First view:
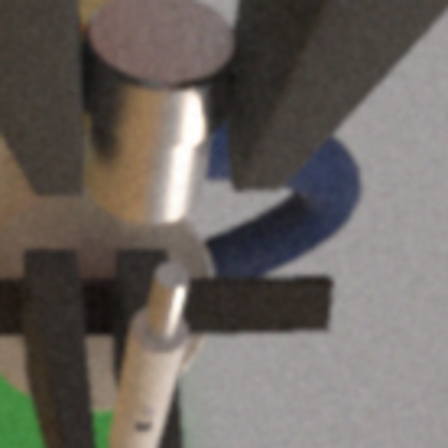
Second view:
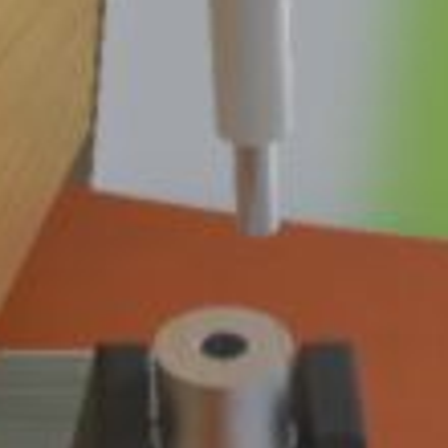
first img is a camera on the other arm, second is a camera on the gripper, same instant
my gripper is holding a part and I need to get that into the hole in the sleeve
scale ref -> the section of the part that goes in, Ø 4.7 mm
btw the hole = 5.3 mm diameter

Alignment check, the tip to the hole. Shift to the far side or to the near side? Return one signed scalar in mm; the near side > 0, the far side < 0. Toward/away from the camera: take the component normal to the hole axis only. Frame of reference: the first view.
-5.5

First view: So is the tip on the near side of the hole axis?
yes

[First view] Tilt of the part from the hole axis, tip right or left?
right

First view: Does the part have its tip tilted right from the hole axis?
yes

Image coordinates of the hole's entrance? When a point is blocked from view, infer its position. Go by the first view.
[145, 179]

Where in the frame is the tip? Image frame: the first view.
[172, 275]

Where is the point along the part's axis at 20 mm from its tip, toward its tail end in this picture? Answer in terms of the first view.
[153, 356]

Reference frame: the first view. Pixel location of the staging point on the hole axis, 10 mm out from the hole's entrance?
[139, 229]

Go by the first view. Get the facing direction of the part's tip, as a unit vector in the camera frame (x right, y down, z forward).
[0.09, -0.72, -0.69]

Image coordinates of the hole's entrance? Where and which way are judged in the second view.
[223, 345]

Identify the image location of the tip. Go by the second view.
[257, 226]

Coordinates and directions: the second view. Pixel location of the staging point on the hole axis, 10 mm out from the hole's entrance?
[222, 273]

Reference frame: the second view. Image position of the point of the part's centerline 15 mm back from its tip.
[253, 110]

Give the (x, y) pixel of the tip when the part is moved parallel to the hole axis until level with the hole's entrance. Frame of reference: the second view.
[257, 311]

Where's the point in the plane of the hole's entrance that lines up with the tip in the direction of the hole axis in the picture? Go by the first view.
[182, 216]
